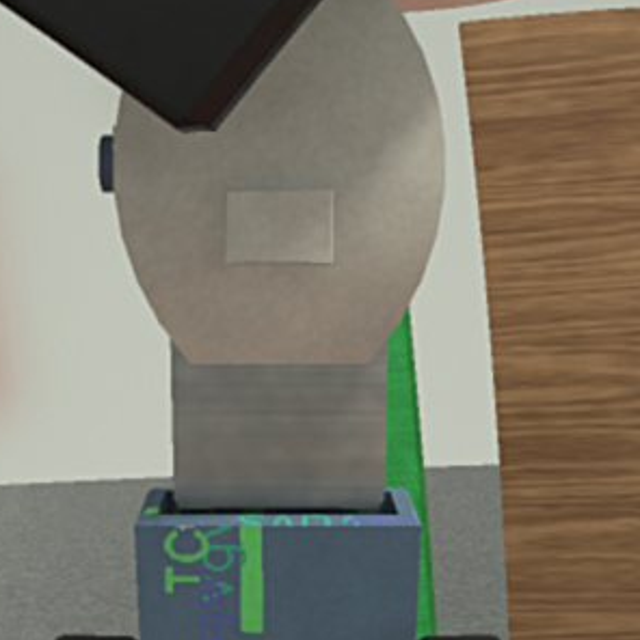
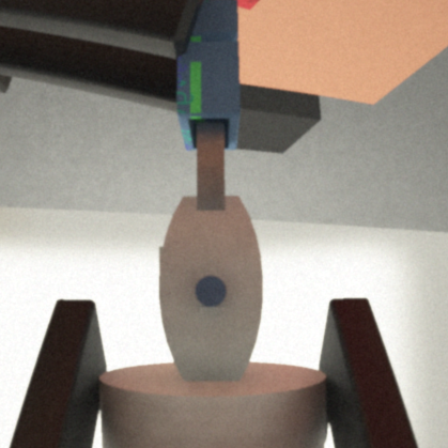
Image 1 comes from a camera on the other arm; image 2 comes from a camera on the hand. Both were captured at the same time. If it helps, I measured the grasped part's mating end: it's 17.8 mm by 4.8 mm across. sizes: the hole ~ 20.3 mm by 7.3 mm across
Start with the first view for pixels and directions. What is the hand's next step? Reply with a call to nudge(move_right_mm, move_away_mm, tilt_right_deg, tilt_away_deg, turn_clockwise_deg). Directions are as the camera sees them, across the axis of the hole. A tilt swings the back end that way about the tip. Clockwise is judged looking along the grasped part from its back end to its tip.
nudge(-0.1, -0.2, 0, 0, 0)
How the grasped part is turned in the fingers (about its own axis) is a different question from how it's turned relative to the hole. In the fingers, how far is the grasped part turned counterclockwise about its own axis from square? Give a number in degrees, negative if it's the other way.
1
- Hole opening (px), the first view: [277, 503]
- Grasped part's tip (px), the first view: [278, 500]
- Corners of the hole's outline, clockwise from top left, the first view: [165, 491], [390, 491], [398, 515], [156, 515]
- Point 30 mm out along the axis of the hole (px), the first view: [277, 152]
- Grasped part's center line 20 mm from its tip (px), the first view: [279, 270]
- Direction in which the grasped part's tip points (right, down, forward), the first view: [0.00, 0.95, 0.32]
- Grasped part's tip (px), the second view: [211, 135]
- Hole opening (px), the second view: [210, 134]
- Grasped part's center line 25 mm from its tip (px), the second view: [212, 268]
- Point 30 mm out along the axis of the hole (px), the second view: [211, 294]
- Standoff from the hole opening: 0.2 mm
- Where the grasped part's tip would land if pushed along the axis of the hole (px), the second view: [211, 135]
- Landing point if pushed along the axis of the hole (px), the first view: [278, 502]
